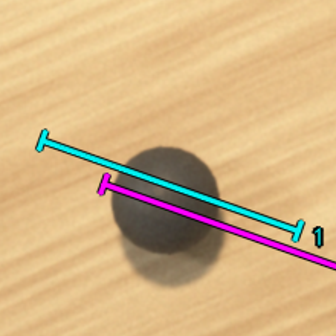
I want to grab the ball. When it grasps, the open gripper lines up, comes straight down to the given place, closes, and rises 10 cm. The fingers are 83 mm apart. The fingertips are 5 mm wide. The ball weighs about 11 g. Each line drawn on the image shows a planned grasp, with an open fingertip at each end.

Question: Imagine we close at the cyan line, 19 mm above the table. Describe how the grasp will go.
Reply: It's held firmly, and lifts cleanly.
